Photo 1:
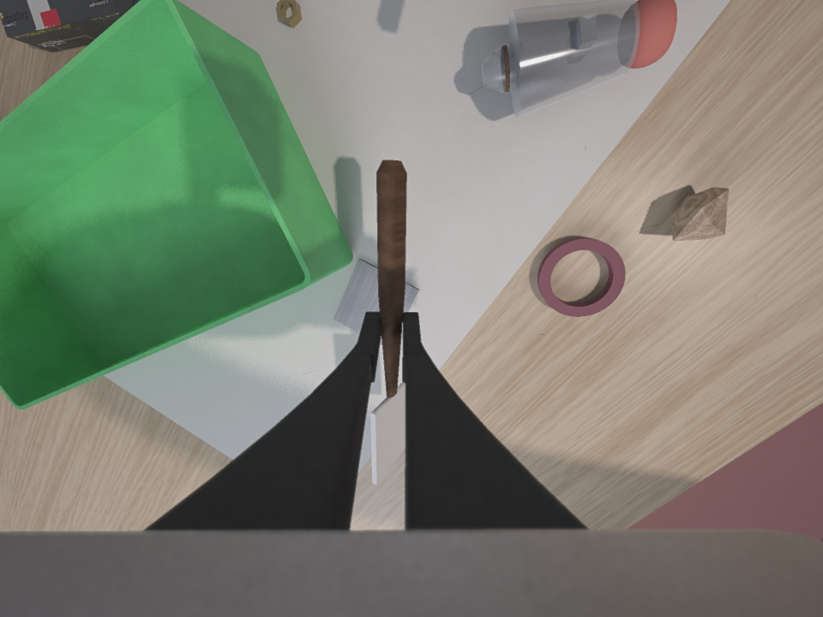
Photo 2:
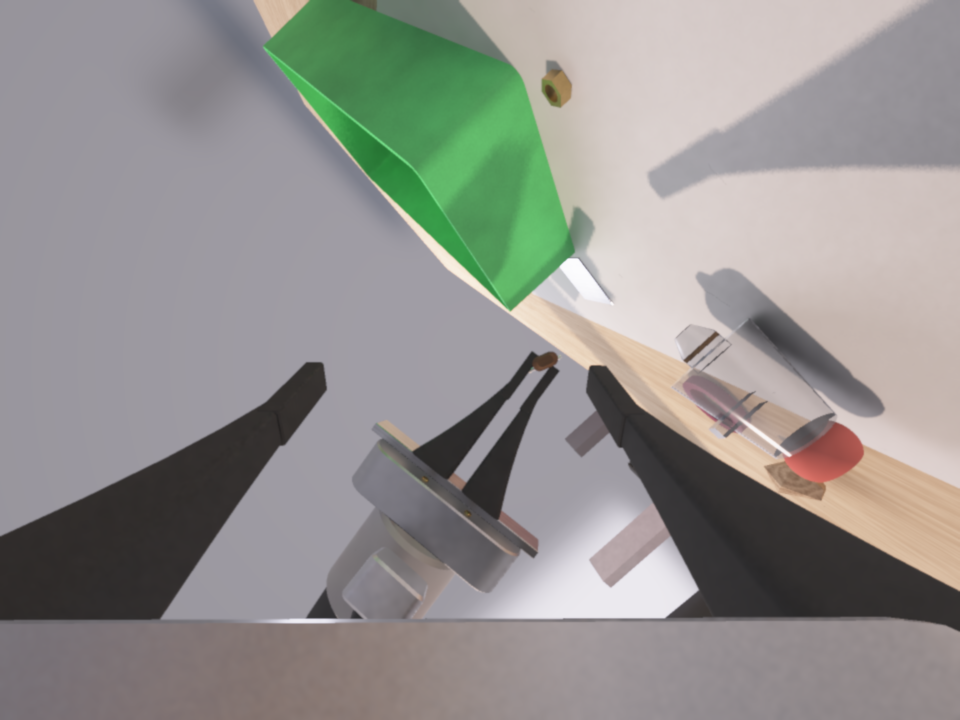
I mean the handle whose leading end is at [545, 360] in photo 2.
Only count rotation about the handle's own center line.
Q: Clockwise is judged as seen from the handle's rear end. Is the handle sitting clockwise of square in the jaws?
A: No

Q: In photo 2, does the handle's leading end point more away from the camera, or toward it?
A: Toward

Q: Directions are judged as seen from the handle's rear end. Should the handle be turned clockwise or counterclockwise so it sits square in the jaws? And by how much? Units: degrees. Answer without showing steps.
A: 29.3° clockwise

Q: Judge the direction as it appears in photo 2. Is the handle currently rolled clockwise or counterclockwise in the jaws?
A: Clockwise

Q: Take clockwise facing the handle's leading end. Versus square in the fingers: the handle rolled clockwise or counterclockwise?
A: Clockwise
